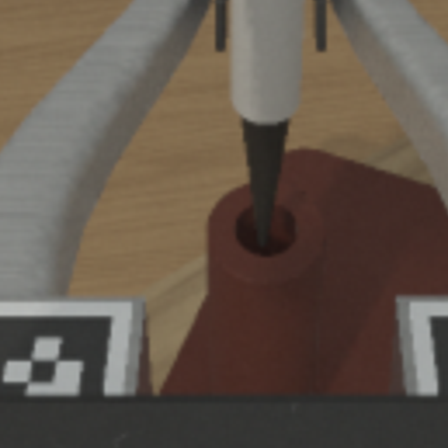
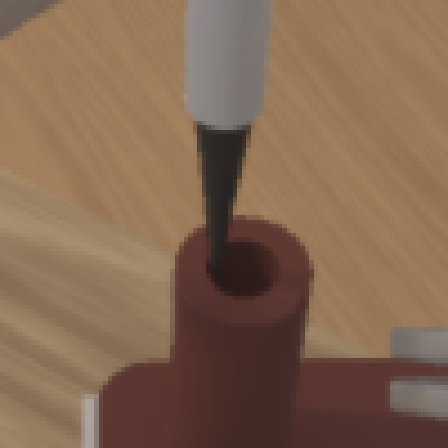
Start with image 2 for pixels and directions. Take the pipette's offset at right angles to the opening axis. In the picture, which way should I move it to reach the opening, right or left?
right
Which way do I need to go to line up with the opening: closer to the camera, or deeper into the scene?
Deeper into the scene.
